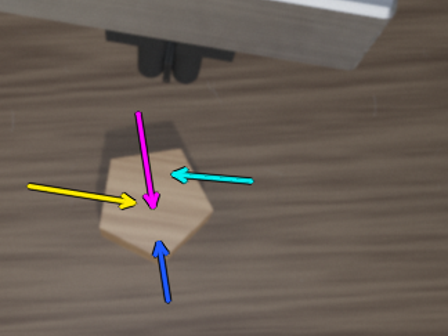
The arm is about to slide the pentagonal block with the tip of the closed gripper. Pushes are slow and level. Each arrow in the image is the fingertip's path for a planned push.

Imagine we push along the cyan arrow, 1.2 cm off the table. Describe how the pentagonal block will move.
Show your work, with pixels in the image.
The push goes from [251, 181] to [174, 174].
In the image, it goes mostly left.
The center of mass is at [152, 206].
The push's line passes above the center of mass.
Pushing left, above the center of mass, turns it counterclockwise.
Answer: It slides, and turns counterclockwise by about 25° (seen from above).
